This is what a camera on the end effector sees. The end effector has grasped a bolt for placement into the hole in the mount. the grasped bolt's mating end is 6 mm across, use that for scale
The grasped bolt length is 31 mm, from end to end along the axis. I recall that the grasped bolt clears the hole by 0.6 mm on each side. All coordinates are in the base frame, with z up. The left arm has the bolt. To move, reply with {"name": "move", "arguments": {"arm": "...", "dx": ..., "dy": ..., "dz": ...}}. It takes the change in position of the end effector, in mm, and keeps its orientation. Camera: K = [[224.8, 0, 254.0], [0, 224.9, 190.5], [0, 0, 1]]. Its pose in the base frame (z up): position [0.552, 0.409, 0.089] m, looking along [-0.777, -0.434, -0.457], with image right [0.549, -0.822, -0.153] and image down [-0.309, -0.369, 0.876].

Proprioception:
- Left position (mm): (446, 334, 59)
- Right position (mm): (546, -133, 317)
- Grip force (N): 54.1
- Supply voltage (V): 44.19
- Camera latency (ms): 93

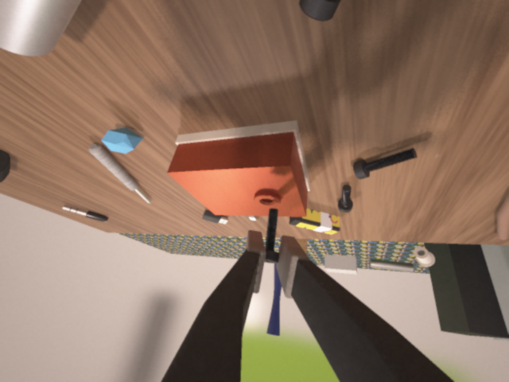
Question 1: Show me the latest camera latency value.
93 ms
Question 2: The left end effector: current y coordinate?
334
